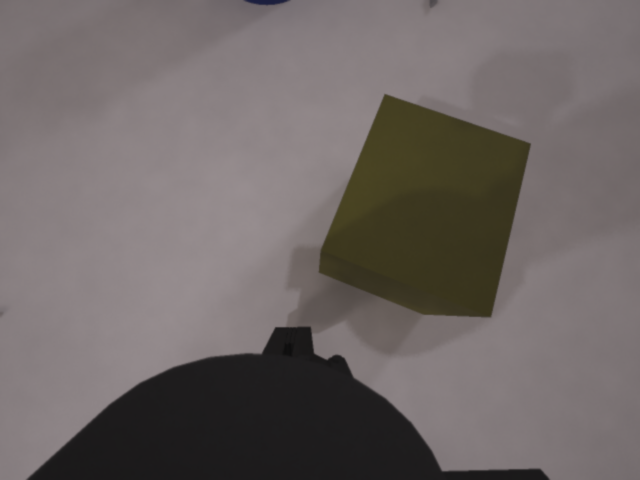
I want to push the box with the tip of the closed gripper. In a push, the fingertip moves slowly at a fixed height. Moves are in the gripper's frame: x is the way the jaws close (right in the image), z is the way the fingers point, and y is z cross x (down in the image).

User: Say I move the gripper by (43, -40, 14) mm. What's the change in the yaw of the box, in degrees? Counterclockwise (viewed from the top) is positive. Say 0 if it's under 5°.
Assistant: 0
